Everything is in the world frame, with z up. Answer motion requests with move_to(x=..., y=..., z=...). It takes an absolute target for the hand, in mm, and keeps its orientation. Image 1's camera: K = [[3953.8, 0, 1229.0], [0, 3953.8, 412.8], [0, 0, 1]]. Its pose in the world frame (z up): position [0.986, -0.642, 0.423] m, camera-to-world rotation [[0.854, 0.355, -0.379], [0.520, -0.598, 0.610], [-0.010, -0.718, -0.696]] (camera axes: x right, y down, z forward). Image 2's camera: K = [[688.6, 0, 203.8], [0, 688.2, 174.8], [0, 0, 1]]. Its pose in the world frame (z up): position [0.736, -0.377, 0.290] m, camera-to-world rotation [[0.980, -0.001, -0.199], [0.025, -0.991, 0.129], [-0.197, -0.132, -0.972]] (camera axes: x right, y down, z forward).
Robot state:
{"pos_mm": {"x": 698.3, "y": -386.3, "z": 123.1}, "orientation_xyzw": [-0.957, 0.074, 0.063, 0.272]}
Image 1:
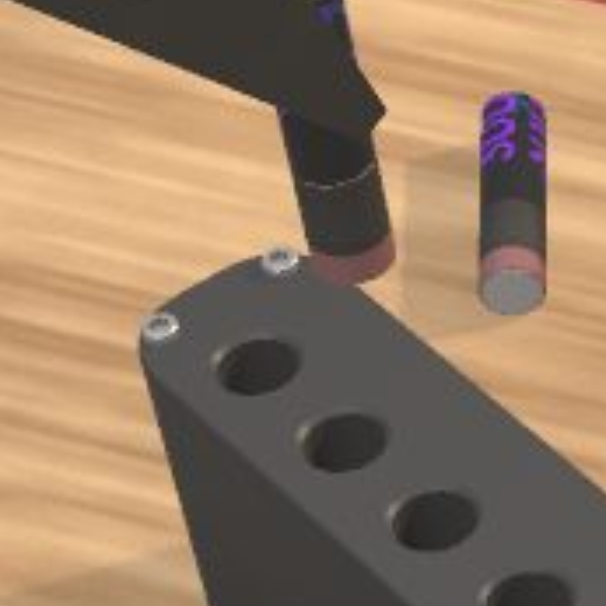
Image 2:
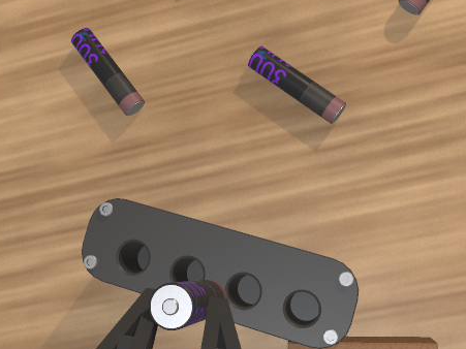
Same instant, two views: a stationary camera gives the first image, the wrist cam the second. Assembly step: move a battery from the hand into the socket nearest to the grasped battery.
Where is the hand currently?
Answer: {"x": 698.3, "y": -386.3, "z": 123.1}

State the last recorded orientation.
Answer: [-0.957, 0.074, 0.063, 0.272]

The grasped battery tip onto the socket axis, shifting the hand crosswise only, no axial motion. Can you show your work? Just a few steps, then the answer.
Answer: Now at {"x": 698.3, "y": -386.3, "z": 123.1}
Move by {"x": 3.4, "y": 0.7, "z": 0.0}
x: 698.3 + 3.4 = 701.7
y: -386.3 + 0.7 = -385.6
z: 123.1 + 0.0 = 123.1
=> move_to(x=701.7, y=-385.6, z=123.1)
